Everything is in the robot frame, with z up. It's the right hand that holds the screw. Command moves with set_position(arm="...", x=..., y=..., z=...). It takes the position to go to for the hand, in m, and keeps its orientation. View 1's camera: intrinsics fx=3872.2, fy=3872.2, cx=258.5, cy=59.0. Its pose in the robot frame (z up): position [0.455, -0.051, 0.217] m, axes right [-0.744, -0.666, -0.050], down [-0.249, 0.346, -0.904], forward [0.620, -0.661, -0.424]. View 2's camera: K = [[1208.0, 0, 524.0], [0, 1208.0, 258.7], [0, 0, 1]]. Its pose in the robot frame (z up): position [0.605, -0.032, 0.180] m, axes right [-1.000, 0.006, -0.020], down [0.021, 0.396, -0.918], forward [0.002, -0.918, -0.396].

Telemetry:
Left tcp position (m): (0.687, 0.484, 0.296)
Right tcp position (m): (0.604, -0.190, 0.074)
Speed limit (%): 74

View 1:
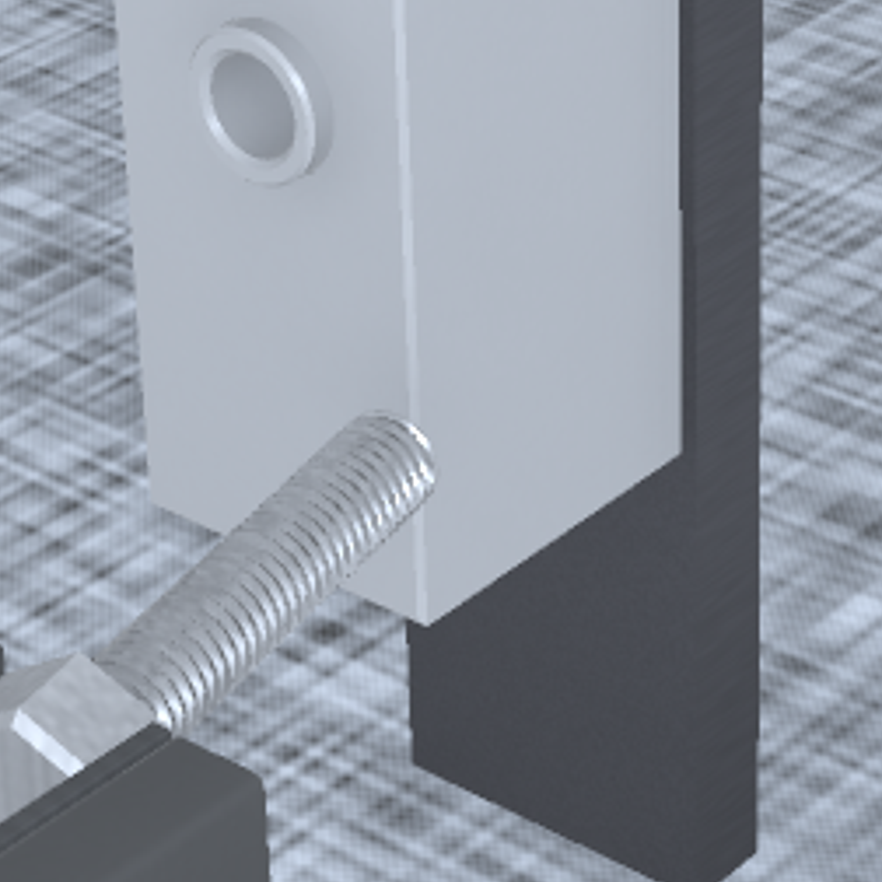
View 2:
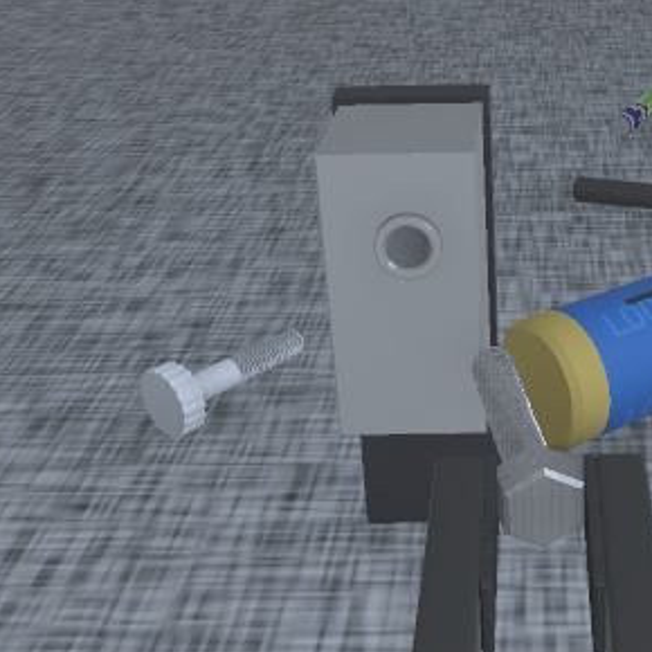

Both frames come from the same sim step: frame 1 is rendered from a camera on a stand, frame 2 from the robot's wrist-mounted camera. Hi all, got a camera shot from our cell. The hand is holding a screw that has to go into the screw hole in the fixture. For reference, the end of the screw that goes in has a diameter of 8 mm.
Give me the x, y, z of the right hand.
(0.604, -0.190, 0.074)
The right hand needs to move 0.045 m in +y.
set_position(arm="right", x=0.604, y=-0.145, z=0.074)
